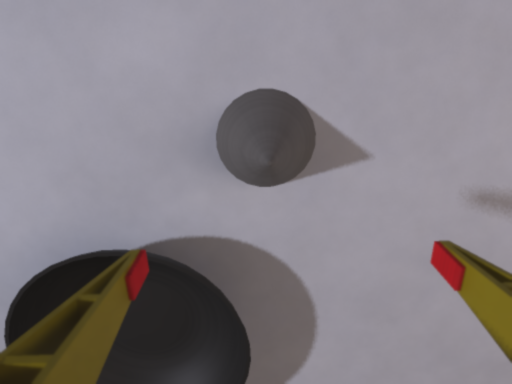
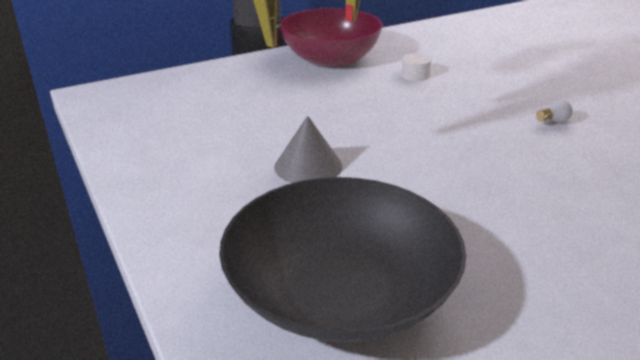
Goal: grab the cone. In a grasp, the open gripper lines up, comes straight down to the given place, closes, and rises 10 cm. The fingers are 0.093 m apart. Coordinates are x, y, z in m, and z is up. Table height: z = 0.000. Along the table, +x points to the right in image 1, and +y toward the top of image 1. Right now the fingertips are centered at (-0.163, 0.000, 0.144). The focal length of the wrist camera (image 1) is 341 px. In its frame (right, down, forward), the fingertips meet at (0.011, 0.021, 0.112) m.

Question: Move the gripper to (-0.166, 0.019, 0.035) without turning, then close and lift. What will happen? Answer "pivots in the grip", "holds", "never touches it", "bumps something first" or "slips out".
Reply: slips out

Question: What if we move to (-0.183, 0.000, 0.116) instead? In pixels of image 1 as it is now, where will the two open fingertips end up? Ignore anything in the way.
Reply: (116, 222) and (347, 215)

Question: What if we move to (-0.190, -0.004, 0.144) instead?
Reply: (66, 270) and (347, 262)

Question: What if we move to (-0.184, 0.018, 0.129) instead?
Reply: (91, 191) and (359, 184)

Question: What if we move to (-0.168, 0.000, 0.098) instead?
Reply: (165, 204) and (371, 198)

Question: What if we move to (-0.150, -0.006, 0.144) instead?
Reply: (187, 274) and (466, 265)

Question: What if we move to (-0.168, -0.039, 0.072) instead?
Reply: (182, 249) and (347, 244)
